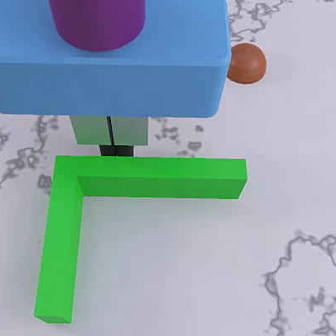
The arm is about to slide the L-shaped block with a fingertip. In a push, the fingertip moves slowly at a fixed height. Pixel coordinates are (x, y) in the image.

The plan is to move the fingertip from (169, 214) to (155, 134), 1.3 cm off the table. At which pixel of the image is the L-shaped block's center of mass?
(115, 205)

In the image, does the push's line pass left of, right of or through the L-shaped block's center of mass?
Right of it

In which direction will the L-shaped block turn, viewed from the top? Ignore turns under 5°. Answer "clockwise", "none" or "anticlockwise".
anticlockwise
